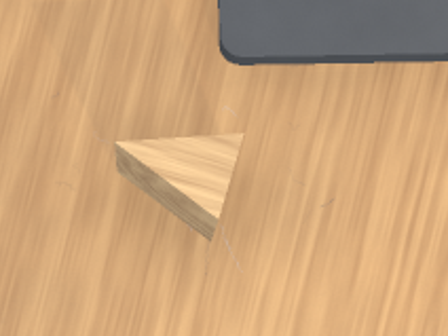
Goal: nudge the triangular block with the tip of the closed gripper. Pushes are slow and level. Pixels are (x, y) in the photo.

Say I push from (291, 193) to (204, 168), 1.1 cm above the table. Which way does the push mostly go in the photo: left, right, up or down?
left

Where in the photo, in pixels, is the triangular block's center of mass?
(189, 179)

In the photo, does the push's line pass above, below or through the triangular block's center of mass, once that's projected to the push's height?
Above it

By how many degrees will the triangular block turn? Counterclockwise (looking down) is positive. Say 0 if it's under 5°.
48
